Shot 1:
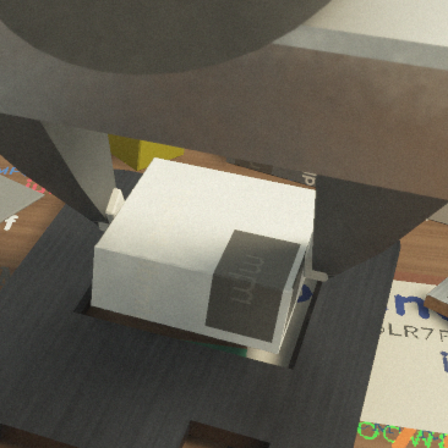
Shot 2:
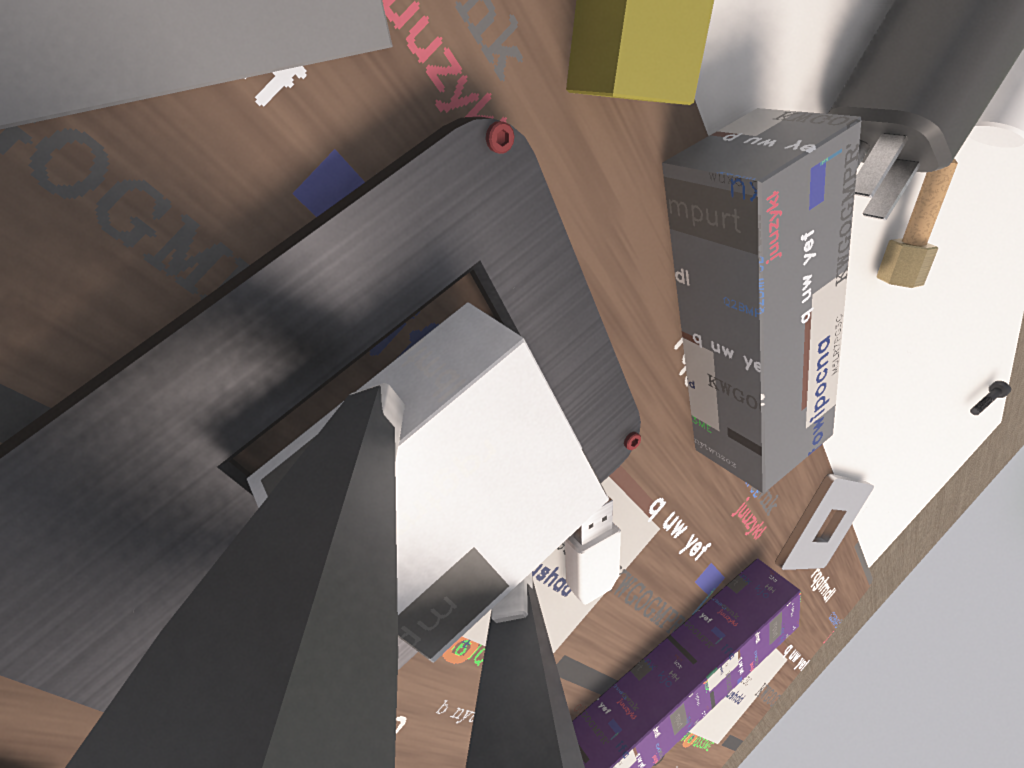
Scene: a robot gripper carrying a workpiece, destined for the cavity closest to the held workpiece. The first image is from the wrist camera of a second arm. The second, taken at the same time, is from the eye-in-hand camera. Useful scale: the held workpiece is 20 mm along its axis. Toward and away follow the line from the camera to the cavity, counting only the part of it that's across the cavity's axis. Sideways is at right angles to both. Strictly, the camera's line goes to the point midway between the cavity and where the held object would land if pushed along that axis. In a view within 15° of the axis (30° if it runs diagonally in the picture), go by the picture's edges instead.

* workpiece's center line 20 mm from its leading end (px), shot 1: (215, 218)
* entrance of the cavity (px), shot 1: (209, 278)
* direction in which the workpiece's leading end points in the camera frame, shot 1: [0.01, 0.77, 0.64]
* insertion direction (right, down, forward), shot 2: [-0.53, -0.42, 0.73]
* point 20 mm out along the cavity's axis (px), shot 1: (217, 219)
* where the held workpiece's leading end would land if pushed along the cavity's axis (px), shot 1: (206, 282)
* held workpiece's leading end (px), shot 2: (427, 464)
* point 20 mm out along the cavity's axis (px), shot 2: (479, 505)
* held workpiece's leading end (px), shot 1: (206, 278)
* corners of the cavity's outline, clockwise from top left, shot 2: (230, 466), (477, 271), (573, 445), (398, 602)
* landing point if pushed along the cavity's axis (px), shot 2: (424, 460)
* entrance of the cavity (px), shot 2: (433, 453)
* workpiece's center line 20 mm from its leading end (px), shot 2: (473, 518)
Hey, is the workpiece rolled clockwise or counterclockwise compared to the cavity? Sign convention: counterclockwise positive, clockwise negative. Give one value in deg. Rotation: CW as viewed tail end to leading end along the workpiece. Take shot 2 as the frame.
0
